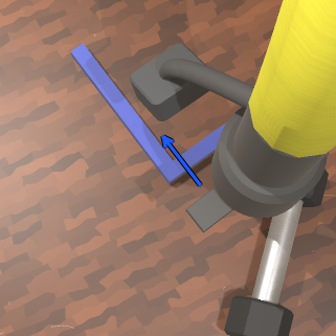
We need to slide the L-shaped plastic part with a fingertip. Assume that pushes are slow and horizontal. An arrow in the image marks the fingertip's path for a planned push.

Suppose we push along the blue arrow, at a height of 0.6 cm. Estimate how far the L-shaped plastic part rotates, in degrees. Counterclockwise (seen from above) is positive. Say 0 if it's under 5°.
0
